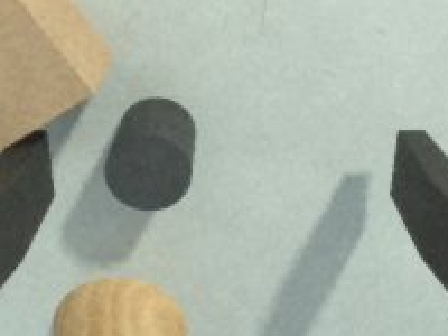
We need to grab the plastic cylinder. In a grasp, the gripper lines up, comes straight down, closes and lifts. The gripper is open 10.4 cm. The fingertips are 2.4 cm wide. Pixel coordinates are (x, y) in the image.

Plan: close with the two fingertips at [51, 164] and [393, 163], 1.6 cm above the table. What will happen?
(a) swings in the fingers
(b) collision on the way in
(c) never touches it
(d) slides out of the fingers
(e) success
e
